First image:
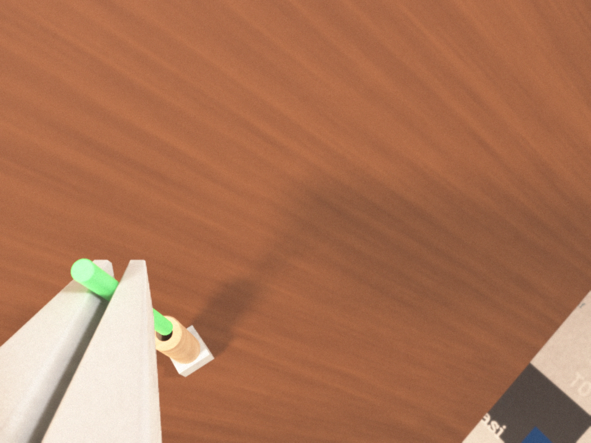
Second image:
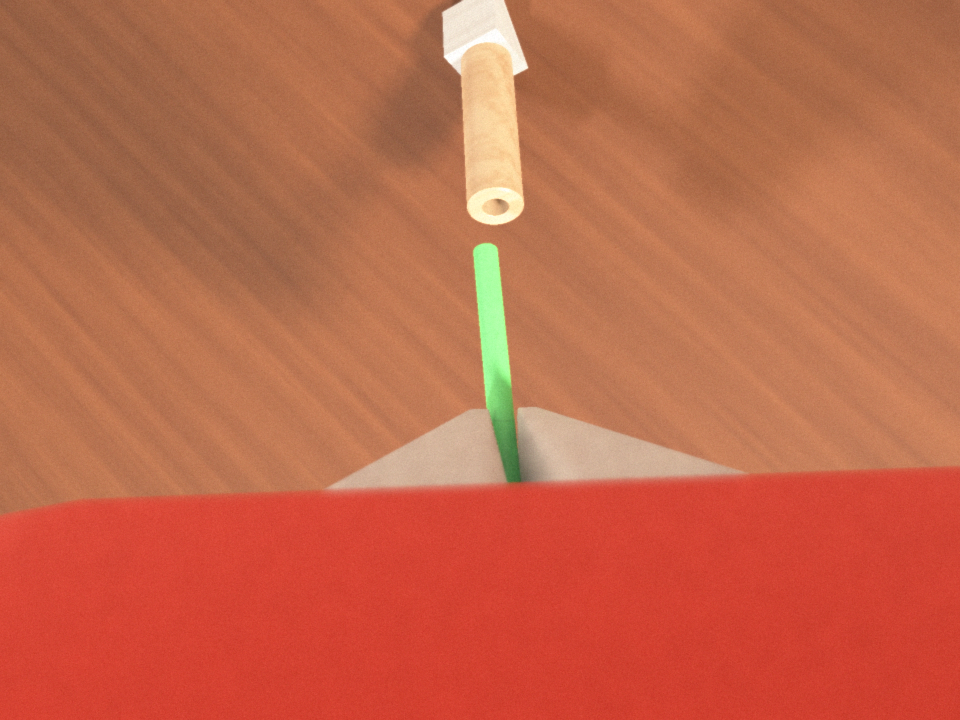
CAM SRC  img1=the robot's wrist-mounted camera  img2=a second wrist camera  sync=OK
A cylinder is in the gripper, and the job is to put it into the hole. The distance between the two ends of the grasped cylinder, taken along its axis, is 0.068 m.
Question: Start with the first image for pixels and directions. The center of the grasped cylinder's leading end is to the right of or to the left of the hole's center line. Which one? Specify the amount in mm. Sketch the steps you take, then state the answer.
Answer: Tip at (165,327), hole at (164,332)
Gap along the axis ≈ 10.0 mm
Pushed straight in, it lands at (172,332)
Its miss has a component of 7.7 px to the right
Scale that way ≈ 3.22 px/mm
Offset = 7.7 / 3.22 = 2.4 mm
Answer: right, 2.4 mm

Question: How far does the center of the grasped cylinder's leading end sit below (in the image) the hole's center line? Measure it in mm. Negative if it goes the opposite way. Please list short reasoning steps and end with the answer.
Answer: Tip at (165,327), hole at (164,332)
Gap along the axis ≈ 10.0 mm
Pushed straight in, it lands at (172,332)
Its miss has a component of 0.0 px toward the top of the picture
Scale that way ≈ 3.24 px/mm
Offset = 0.0 / 3.24 = 0.0 mm
Answer: 0.0

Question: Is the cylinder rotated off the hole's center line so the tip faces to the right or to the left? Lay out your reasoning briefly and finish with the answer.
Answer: Tip at (165,327)
50 mm back along its center line: (112,290)
If it were straight, that would be at (119,290)
The difference has a component of 7.2 px to the left
At about 4.59 px/mm, that's 7.2 / 4.59 = 1.6 mm
Its rear end leans asin(1.6 / 50) = 2° that way, so its tip points to the right
Answer: right
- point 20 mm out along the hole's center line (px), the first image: (149,321)
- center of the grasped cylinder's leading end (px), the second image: (485,249)
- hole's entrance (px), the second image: (495,207)
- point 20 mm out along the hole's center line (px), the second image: (501,293)
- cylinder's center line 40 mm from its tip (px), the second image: (503,442)
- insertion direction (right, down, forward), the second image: [-0.04, -0.86, 0.51]
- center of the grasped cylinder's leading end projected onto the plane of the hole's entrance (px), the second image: (483,208)
